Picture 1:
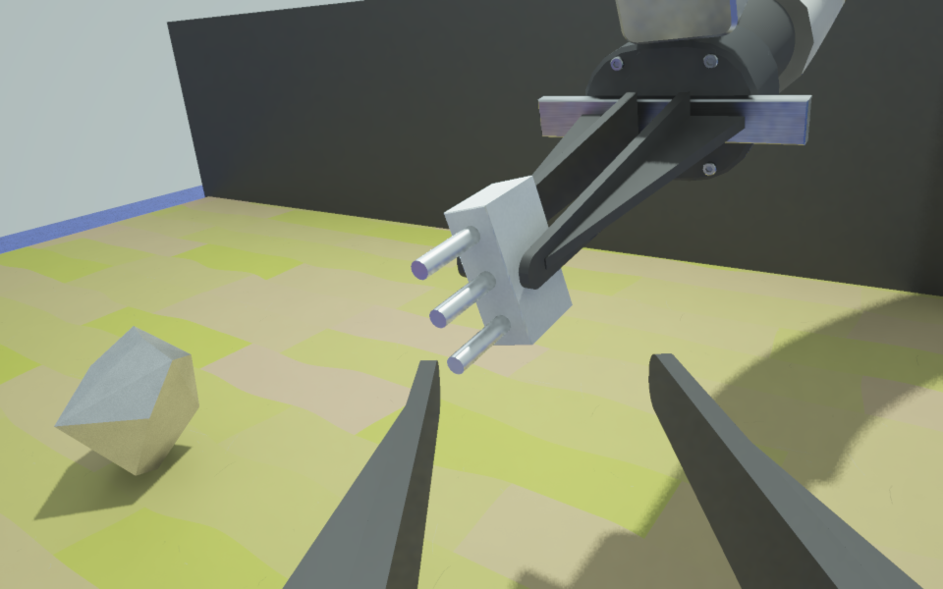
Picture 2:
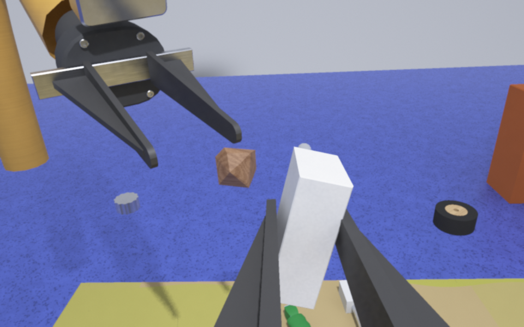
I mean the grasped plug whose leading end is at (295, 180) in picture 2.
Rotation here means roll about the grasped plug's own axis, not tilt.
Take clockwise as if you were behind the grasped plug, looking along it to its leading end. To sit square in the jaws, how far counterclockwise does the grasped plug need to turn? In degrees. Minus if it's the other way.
+14
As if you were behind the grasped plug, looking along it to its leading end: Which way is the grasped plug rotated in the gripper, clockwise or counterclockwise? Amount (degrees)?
Clockwise, 14°
